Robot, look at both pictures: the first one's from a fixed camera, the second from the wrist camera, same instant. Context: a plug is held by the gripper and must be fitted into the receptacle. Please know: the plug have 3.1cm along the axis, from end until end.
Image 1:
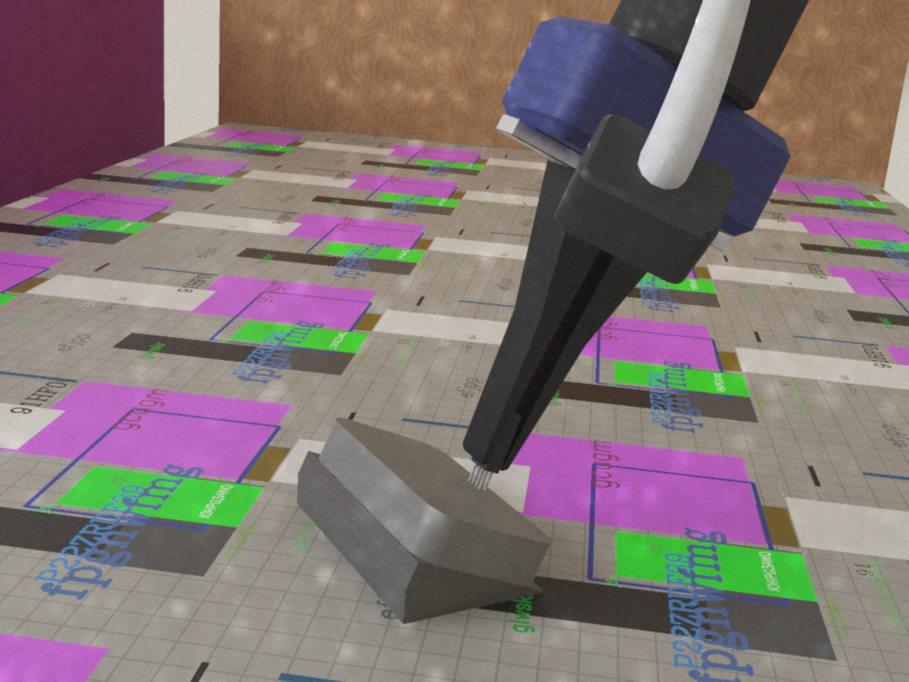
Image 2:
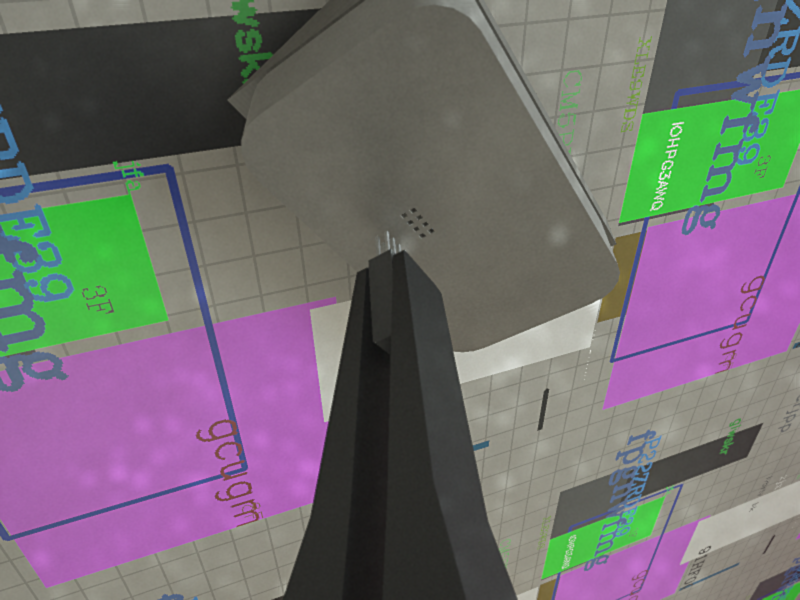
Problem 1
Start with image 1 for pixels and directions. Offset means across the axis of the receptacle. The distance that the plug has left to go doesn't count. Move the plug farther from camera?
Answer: No

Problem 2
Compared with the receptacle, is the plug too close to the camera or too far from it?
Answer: Too far

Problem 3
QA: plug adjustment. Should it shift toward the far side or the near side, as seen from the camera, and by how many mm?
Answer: Near side, 5 mm

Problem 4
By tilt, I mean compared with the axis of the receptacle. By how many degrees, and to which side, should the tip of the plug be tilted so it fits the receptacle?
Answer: 3° to the left

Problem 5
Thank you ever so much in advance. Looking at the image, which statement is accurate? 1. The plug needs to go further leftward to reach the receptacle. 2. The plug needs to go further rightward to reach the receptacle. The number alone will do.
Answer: 1

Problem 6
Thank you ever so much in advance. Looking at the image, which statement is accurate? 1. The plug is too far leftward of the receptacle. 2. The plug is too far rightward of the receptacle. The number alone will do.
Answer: 2

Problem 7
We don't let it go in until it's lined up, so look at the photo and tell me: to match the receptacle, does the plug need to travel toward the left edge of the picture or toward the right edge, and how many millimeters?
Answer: Toward the left edge, 6 mm
